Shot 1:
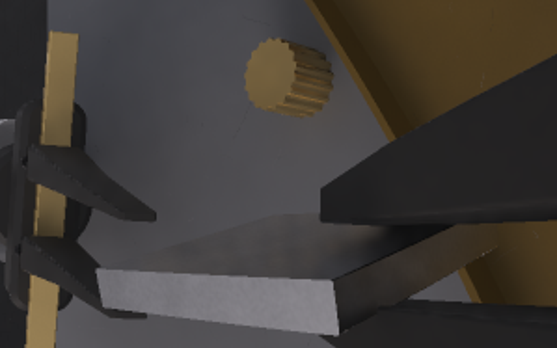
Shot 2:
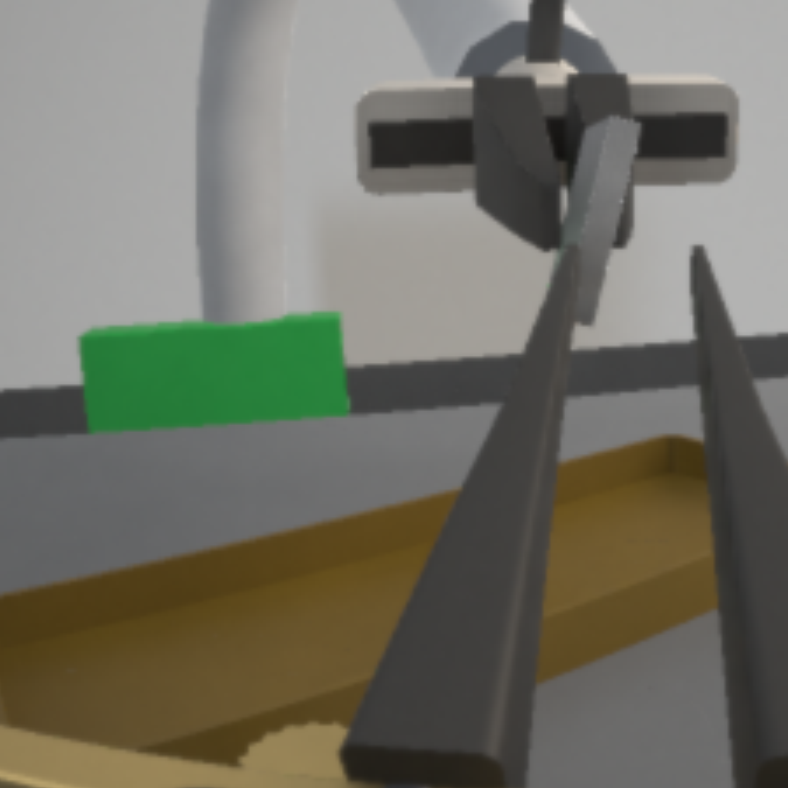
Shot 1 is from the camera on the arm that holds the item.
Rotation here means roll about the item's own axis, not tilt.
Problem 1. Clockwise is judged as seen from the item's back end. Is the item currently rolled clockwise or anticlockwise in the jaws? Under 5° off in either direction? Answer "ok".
anticlockwise

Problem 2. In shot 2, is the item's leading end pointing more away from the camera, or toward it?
toward

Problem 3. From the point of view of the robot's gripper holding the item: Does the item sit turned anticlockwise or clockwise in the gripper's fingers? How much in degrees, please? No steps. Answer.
15.0° anticlockwise

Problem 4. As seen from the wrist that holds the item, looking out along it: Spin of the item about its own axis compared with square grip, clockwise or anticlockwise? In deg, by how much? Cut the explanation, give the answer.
15.0° anticlockwise

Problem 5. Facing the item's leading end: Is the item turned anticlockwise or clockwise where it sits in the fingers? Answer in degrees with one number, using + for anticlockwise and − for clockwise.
-15.0
